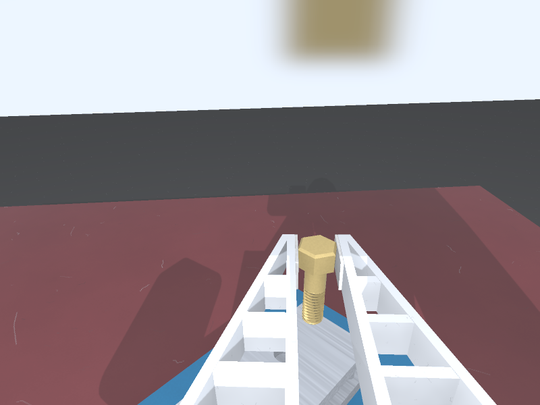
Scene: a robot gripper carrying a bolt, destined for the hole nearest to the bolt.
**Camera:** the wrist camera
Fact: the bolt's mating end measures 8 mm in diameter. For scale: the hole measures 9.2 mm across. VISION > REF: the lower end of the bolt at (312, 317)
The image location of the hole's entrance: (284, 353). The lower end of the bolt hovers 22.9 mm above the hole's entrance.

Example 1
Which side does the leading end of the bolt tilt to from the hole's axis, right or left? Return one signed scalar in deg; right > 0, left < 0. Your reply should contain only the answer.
-1
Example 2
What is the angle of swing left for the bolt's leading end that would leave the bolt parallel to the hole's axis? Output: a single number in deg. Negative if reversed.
-1
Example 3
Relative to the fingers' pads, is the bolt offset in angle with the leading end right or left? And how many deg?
left, 1°
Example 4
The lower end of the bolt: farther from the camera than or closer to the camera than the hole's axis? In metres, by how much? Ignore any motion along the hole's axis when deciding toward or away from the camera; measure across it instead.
closer, 0.0023 m
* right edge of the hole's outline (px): (295, 353)
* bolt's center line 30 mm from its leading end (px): (317, 251)
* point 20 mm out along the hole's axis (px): (284, 317)
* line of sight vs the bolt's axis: 46°
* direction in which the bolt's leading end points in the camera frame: [0.00, 0.89, 0.45]
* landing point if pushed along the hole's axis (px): (310, 359)
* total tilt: 1°
